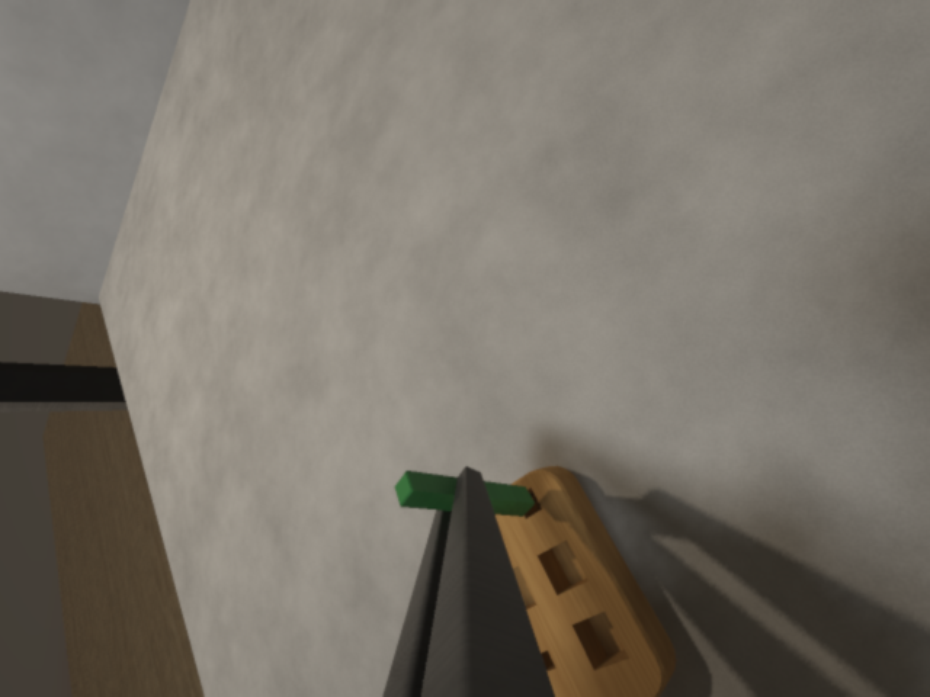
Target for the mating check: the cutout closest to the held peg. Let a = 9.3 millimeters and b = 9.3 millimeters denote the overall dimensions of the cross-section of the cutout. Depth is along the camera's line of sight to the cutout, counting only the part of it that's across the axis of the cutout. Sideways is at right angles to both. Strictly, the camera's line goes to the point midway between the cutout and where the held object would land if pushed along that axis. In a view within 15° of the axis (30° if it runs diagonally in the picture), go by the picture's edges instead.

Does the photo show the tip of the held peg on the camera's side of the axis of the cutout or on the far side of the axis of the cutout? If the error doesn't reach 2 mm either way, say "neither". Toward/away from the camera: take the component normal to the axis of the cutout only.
Camera's side
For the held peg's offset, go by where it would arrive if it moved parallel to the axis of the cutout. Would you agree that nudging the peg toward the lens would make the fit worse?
Yes
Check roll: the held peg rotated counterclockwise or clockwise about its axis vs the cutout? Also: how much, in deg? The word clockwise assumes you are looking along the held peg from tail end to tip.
Counterclockwise, 13 degrees
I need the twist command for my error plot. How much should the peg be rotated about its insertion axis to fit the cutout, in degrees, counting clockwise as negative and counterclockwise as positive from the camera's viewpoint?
-13°
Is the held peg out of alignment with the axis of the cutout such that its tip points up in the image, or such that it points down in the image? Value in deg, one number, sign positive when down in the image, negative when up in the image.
16
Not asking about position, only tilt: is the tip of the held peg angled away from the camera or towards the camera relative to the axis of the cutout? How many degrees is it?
Towards, 7 degrees
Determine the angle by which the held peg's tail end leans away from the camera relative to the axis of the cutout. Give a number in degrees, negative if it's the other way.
7
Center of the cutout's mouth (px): [528, 503]
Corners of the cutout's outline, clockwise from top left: [515, 498], [531, 488], [542, 509], [525, 519]
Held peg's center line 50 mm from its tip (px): [421, 490]
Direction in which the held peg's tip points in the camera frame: [0.76, 0.27, 0.58]
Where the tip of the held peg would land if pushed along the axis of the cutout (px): [536, 497]
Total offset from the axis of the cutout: 5 mm
